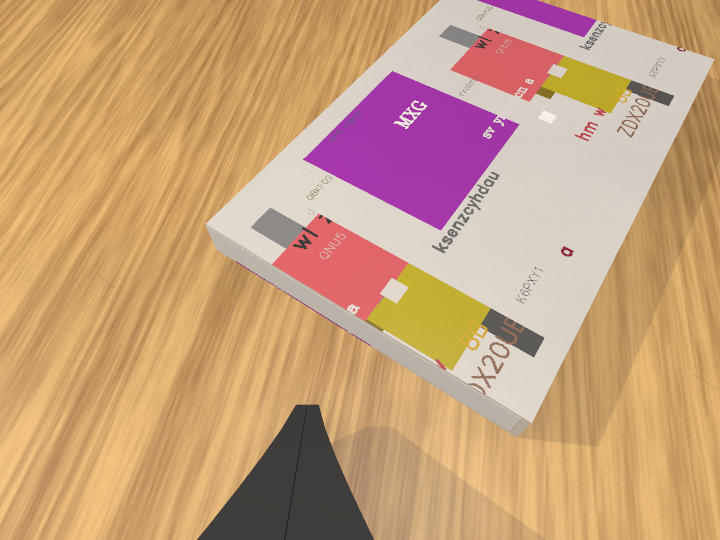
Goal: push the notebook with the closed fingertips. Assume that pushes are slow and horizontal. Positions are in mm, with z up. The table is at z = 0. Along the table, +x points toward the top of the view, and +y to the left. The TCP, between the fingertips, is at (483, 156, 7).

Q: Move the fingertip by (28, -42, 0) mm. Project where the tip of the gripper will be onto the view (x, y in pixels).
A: (485, 304)

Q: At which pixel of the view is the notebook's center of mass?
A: (484, 147)

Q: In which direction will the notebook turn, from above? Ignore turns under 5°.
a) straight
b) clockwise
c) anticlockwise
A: c

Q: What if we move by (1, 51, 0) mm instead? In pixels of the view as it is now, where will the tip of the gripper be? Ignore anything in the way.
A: (75, 415)

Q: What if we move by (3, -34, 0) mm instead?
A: (465, 405)
